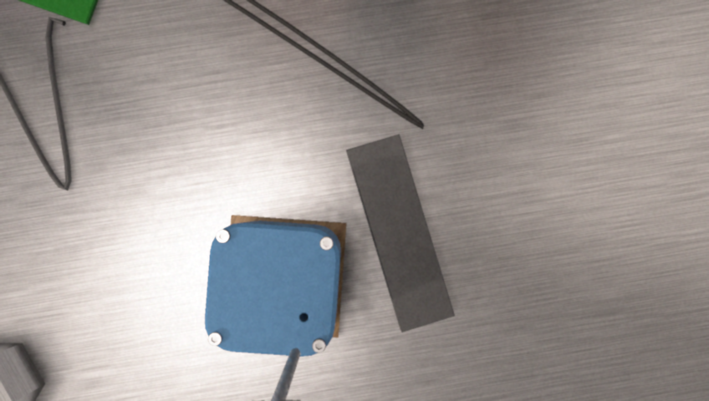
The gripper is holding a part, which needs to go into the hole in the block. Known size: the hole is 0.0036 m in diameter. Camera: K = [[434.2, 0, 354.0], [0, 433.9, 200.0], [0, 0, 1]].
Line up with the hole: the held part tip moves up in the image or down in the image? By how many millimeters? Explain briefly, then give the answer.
Tip at (297, 348), hole at (303, 317)
Gap along the axis ≈ 43.7 mm
Pushed straight in, it lands at (310, 312)
Its miss has a component of 5.0 px up in the image
Scale that way ≈ 2.59 px/mm
Offset = 5.0 / 2.59 = 1.9 mm
=> down, 1.9 mm

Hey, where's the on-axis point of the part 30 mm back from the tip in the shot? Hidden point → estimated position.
(281, 392)

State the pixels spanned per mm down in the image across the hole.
2.6
